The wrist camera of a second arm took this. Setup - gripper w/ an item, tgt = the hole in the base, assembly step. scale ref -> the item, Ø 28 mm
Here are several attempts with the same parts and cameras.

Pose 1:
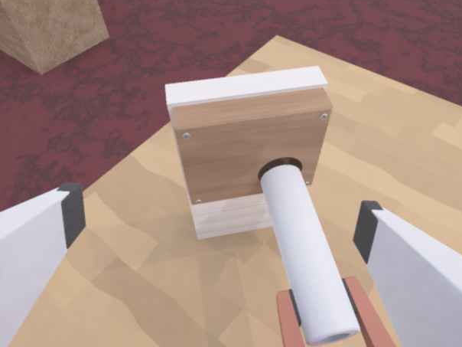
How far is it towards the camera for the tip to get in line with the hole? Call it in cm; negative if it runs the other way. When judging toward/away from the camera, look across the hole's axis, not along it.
0.31
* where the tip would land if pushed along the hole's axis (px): (279, 175)
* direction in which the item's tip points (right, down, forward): [-0.20, -0.76, 0.61]

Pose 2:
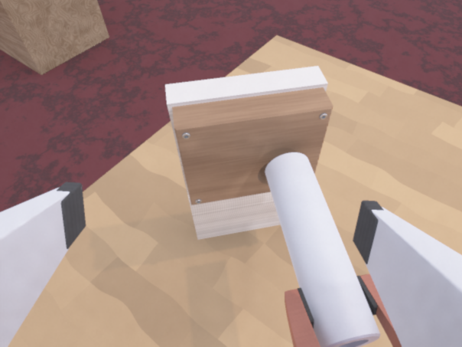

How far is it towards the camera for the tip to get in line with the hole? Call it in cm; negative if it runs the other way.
-1.68
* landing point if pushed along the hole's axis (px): (282, 155)
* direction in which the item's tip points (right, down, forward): [-0.20, -0.76, 0.61]

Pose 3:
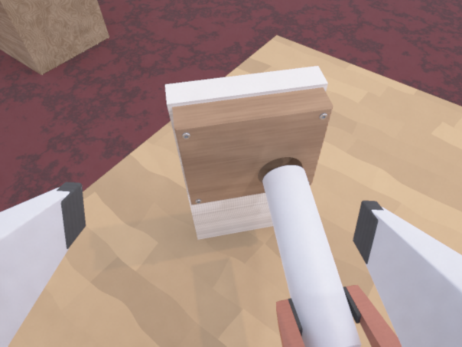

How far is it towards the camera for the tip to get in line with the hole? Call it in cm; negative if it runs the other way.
-0.61
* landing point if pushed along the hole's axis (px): (280, 166)
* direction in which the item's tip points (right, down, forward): [-0.18, -0.82, 0.55]

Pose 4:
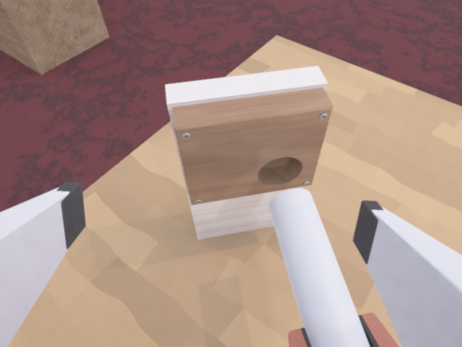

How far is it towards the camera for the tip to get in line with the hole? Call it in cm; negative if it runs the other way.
0.00
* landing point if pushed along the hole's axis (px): (280, 172)
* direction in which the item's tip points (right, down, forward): [-0.20, -0.76, 0.61]

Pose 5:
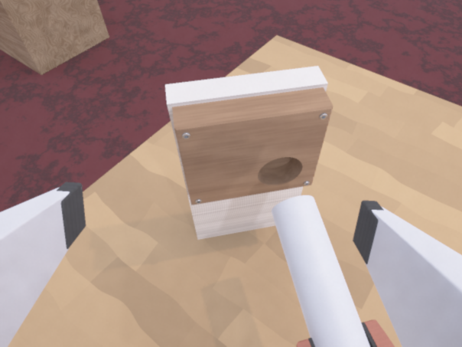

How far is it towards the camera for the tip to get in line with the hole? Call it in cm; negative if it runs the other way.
0.04
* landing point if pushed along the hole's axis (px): (281, 172)
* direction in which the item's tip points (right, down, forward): [-0.25, -0.85, 0.46]

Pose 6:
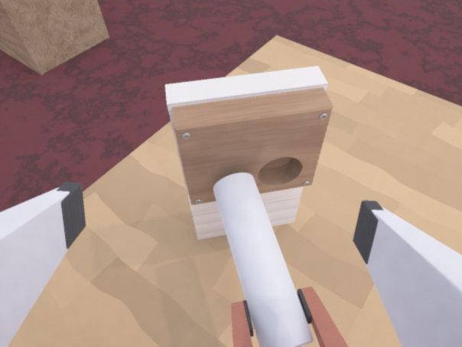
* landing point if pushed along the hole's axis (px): (232, 180)
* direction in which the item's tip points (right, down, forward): [-0.30, -0.81, 0.50]

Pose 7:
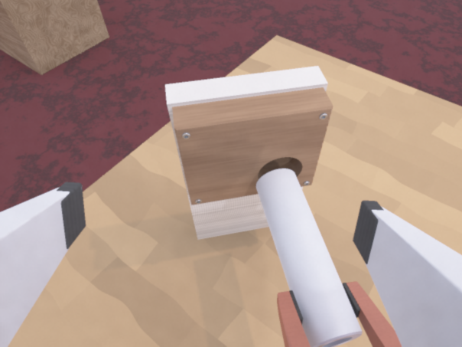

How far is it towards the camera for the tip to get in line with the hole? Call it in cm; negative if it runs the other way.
0.25
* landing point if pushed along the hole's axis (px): (274, 176)
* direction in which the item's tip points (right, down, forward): [-0.25, -0.77, 0.59]

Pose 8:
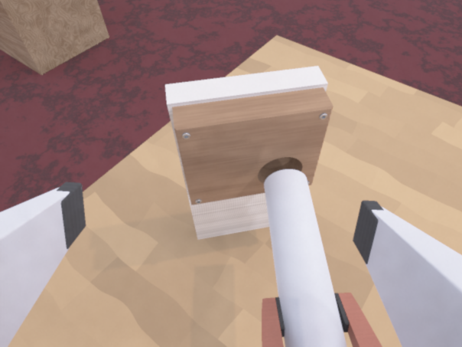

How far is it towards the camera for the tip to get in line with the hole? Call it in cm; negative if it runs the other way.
-0.31
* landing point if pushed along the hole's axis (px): (280, 169)
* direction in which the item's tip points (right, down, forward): [-0.07, -0.74, 0.66]
